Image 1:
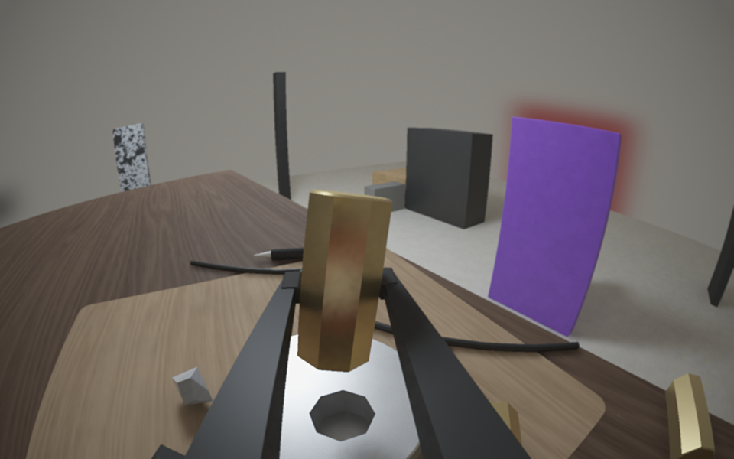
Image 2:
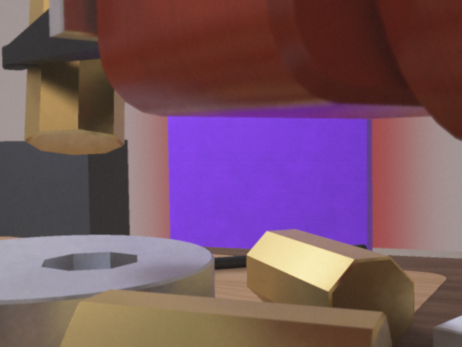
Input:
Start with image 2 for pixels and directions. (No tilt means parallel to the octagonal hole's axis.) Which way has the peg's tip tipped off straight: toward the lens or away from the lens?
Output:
Toward the lens, by 14°.
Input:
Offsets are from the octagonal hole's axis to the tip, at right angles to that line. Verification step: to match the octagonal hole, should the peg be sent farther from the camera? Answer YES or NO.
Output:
NO
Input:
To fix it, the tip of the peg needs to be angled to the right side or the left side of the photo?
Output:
It needs to be angled to the right side.
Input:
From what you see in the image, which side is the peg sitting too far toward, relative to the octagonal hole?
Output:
The left
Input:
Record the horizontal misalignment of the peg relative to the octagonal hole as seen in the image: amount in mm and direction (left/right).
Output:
4 mm left
